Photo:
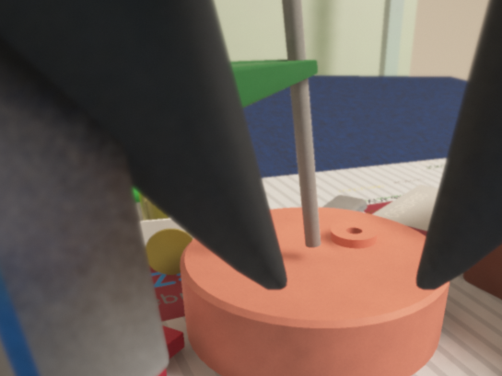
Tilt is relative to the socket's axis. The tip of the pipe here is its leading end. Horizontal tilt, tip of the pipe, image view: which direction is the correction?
Left
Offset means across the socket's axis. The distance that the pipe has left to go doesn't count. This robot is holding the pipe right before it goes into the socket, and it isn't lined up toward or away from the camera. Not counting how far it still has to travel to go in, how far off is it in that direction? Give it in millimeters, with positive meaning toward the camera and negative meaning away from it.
+22 mm
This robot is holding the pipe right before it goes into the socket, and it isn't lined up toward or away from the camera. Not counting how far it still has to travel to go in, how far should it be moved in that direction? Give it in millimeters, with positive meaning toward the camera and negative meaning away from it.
-22 mm
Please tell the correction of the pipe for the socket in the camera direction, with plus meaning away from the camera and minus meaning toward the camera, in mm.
+22 mm
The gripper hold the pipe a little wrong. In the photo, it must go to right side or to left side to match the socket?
Right side
